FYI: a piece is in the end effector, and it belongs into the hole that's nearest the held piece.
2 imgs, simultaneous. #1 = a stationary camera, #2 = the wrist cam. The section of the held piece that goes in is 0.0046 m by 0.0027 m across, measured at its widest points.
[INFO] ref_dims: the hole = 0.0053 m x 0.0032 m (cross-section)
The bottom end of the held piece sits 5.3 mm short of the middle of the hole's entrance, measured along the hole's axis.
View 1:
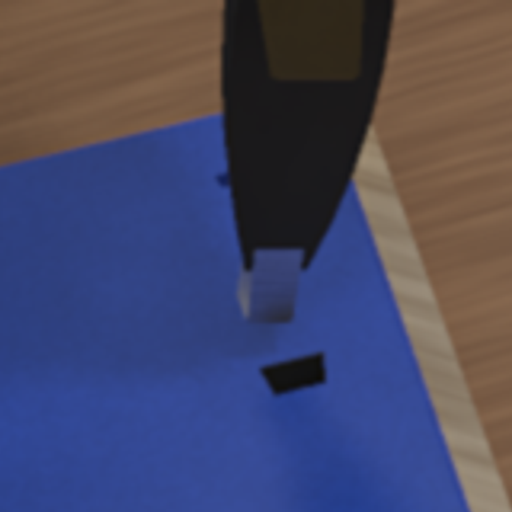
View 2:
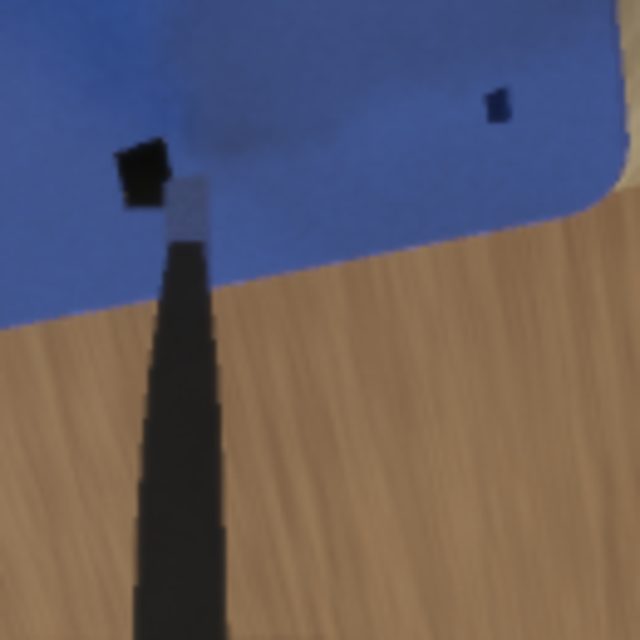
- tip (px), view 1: [267, 311]
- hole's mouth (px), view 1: [295, 374]
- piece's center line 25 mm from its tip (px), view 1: [295, 103]
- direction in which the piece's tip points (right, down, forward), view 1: [-0.19, 0.46, 0.87]
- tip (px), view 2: [188, 197]
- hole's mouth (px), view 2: [145, 176]
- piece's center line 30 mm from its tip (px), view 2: [184, 572]
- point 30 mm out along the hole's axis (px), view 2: [198, 448]
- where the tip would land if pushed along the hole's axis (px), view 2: [178, 155]
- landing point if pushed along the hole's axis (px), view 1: [276, 357]
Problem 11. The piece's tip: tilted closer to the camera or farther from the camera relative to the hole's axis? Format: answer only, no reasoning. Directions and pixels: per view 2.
closer
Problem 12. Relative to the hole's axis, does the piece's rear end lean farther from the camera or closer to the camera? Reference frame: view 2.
farther
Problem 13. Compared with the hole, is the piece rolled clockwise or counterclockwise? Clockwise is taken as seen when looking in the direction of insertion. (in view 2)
clockwise
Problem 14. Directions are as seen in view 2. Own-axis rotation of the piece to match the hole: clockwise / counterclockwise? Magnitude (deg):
counterclockwise, 7 degrees
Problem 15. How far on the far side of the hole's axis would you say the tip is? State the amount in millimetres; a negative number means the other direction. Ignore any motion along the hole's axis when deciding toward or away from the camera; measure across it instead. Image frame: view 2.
-1.0
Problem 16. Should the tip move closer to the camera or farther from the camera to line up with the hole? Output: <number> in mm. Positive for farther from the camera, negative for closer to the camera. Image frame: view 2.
1.0
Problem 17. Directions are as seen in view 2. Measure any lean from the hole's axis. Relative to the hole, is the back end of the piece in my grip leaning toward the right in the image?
No
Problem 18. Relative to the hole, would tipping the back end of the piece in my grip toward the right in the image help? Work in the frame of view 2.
Yes
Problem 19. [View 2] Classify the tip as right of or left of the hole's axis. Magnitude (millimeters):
right, 2.4 mm
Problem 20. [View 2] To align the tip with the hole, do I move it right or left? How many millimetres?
left, 2.4 mm
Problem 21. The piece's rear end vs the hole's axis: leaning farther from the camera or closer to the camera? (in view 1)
closer
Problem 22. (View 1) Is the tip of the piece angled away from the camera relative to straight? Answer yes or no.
yes
